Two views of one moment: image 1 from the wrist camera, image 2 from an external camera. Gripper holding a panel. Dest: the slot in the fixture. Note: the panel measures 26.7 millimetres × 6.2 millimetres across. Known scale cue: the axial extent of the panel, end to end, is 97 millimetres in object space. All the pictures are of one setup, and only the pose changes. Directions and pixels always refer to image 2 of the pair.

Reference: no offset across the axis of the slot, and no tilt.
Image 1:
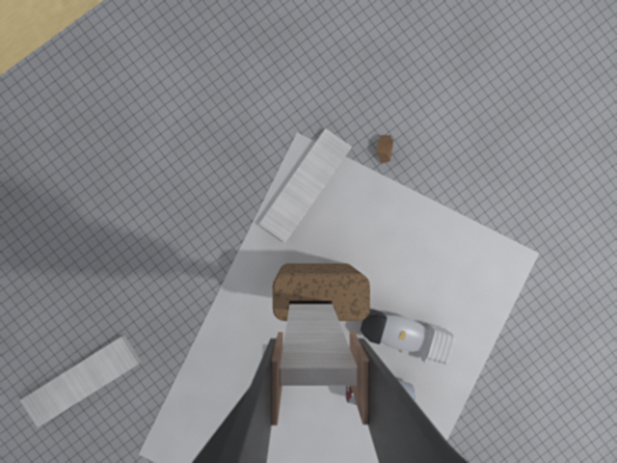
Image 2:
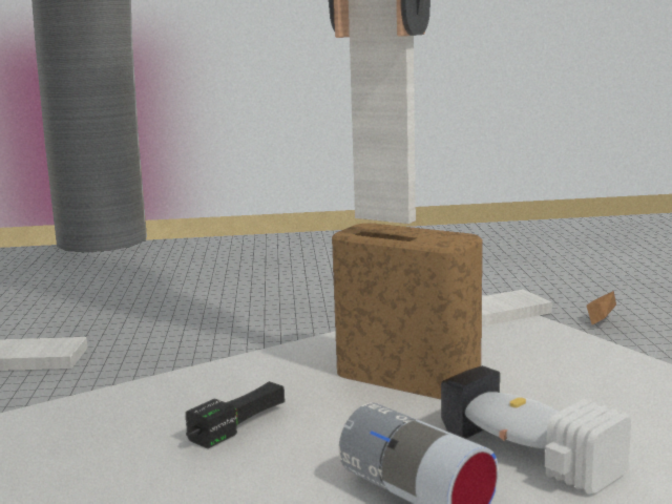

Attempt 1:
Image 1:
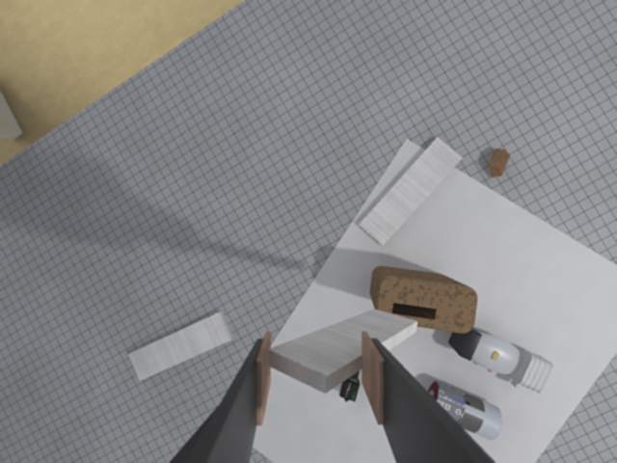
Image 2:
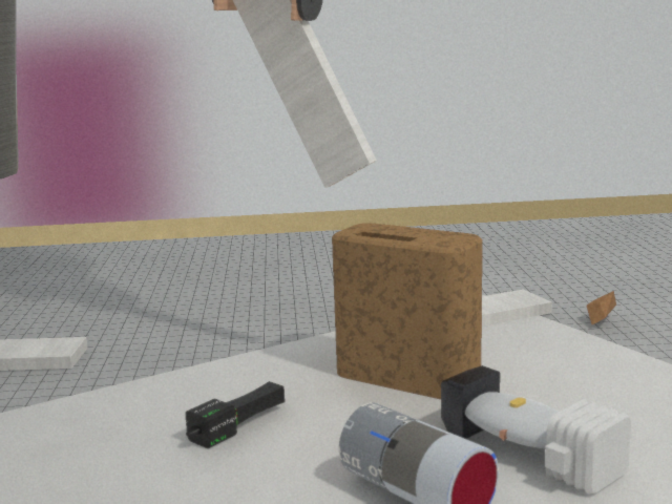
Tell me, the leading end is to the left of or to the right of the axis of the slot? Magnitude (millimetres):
14.4 mm left
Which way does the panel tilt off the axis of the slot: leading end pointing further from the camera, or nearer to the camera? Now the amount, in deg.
14° nearer
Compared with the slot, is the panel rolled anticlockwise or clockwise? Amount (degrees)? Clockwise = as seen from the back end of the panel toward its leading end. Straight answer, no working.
1° clockwise

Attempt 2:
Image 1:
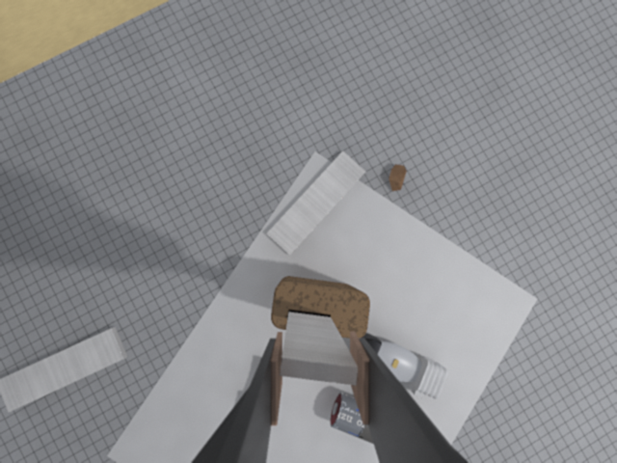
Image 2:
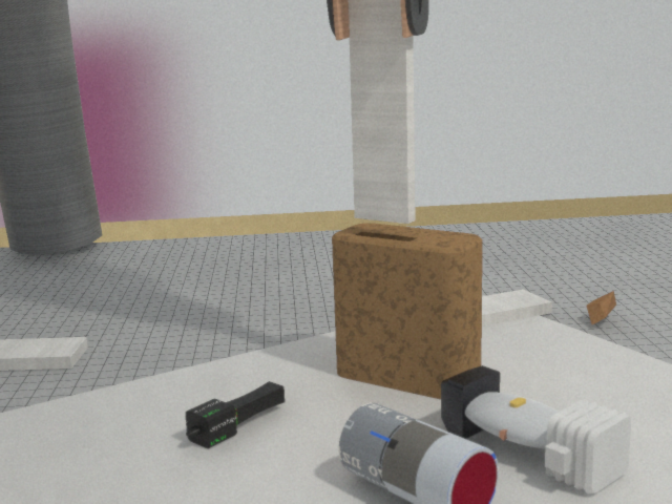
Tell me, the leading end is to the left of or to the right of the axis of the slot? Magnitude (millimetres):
0.2 mm left
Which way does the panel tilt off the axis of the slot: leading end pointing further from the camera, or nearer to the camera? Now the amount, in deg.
0°
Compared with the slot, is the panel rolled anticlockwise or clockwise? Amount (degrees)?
0°

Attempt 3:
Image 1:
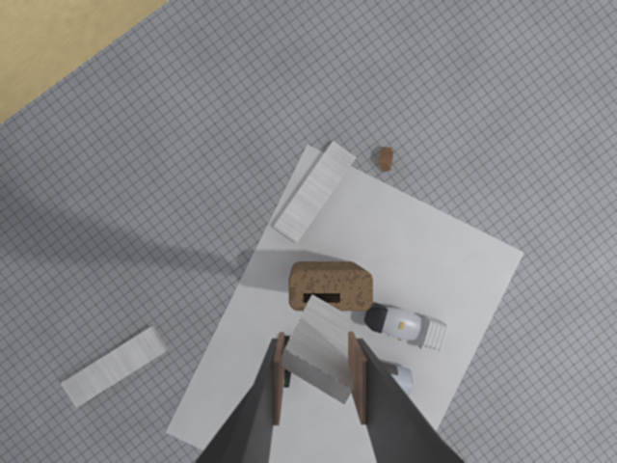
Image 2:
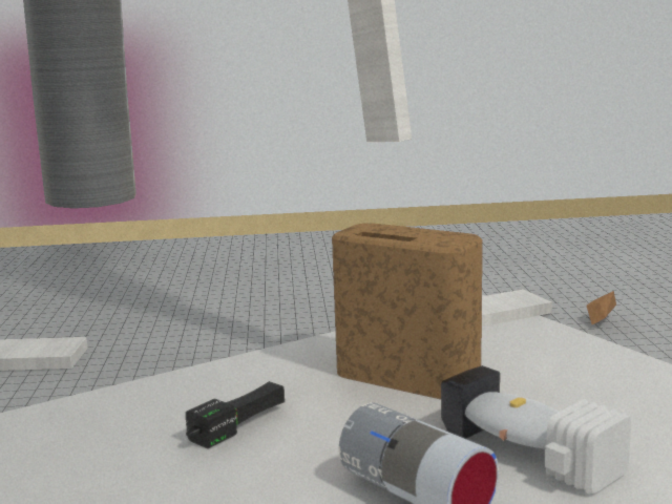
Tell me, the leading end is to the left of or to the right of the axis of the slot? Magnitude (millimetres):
2.3 mm right
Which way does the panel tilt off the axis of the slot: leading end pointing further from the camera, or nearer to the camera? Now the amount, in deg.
4° nearer
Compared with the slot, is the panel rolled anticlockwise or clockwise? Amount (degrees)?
29° clockwise

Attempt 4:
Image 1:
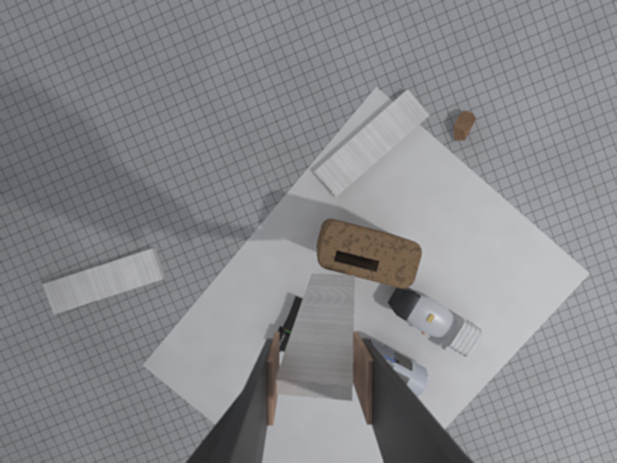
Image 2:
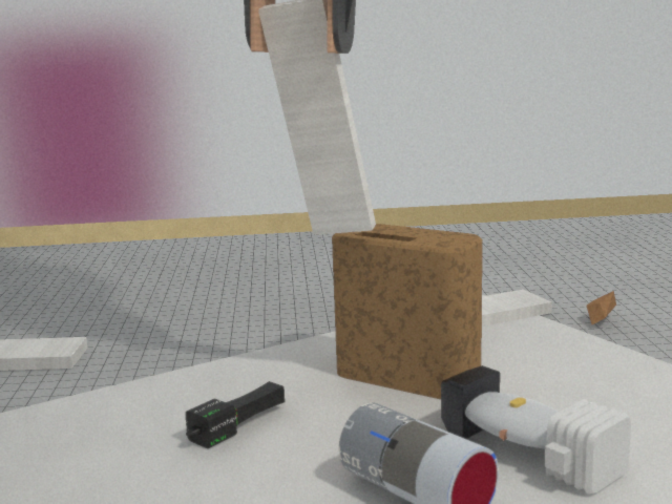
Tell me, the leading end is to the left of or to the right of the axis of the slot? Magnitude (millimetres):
17.5 mm left
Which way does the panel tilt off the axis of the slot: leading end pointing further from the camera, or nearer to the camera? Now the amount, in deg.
9° further
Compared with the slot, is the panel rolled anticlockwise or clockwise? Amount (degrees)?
14° anticlockwise

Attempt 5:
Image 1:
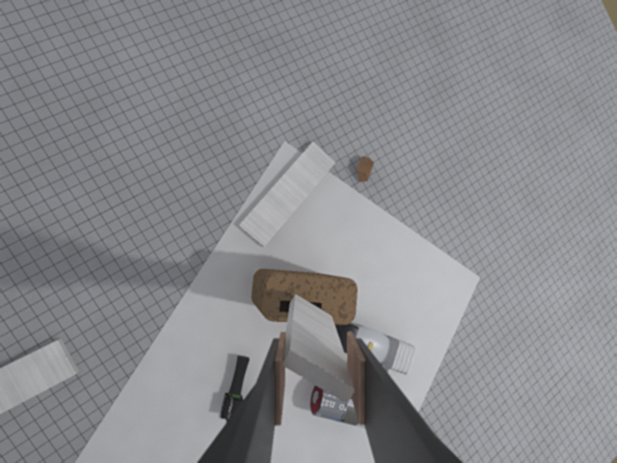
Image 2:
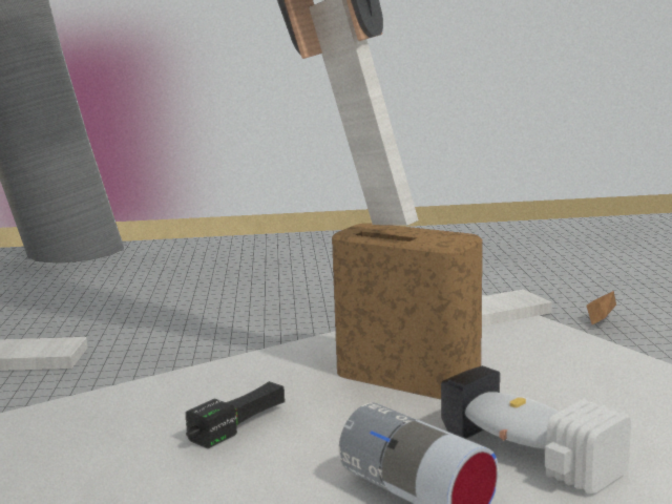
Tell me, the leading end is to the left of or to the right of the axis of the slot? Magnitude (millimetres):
4.3 mm right
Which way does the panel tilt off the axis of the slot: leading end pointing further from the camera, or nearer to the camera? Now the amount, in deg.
2° nearer
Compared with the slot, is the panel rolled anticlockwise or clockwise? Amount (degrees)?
25° clockwise
